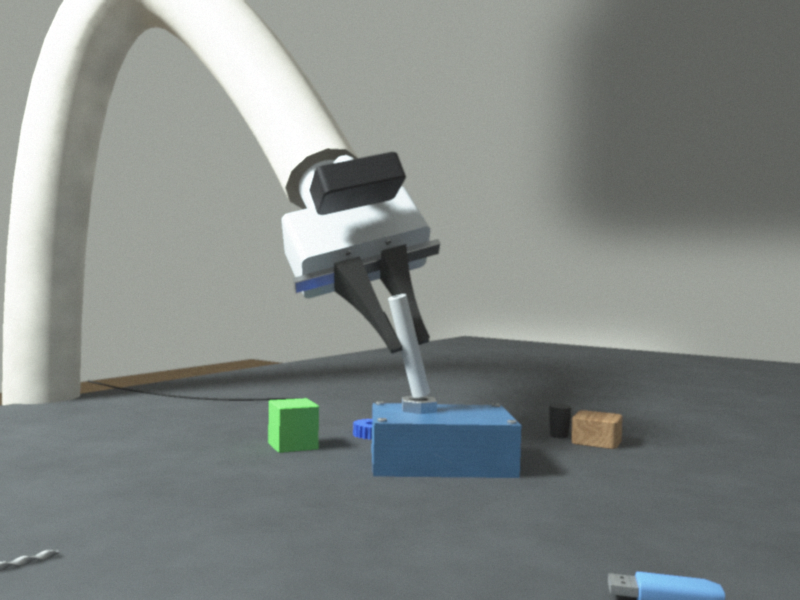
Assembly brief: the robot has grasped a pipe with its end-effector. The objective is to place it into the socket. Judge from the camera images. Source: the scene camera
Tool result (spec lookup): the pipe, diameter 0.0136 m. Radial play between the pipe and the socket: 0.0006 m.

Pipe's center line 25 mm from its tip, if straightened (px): (422, 361)

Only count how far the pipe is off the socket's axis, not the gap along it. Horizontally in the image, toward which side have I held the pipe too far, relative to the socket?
The right.

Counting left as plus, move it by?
1.3 mm
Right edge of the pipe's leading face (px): (430, 392)

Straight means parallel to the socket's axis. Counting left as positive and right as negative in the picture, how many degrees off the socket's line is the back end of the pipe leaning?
15°
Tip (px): (421, 394)
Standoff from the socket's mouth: 3.5 mm

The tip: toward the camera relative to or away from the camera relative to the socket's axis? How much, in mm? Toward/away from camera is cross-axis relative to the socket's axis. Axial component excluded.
Unclear from this view: somewhere between 12.0 mm toward and 5.0 mm away. A closer look or another angle would help.
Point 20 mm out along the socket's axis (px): (420, 372)
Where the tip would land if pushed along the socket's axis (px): (421, 398)
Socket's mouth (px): (419, 398)
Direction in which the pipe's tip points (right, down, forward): [0.24, 0.96, 0.13]
